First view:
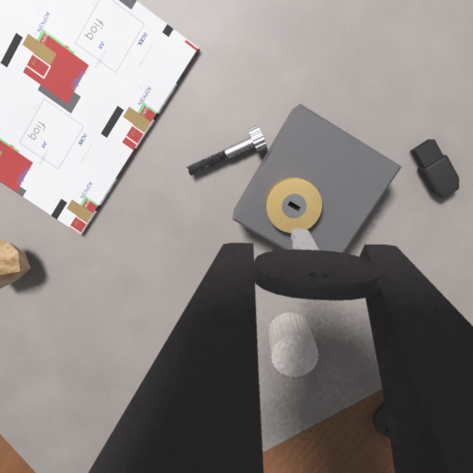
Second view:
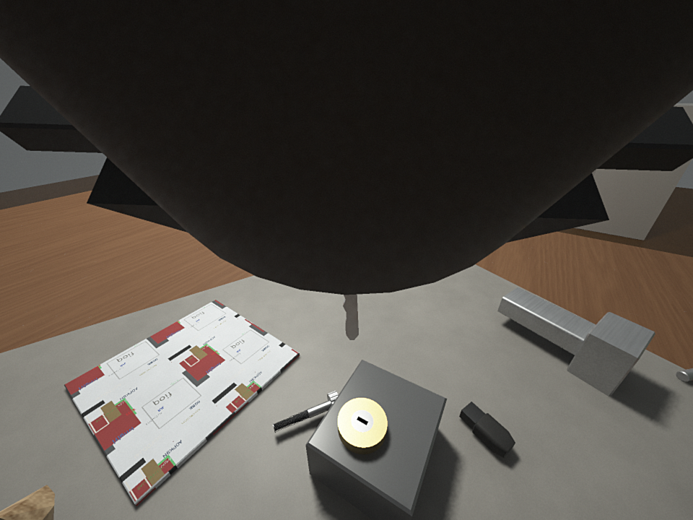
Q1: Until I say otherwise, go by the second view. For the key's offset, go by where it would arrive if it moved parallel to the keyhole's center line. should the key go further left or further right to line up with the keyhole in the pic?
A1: further right
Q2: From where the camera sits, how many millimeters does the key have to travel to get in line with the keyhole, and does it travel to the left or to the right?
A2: 6.4 mm, to the right
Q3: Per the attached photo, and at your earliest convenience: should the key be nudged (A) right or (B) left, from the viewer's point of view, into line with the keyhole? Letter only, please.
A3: A
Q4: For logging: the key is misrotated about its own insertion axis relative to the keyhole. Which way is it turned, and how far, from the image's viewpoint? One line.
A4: counterclockwise 29 degrees
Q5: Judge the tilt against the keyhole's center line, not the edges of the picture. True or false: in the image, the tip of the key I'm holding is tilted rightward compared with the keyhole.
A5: True
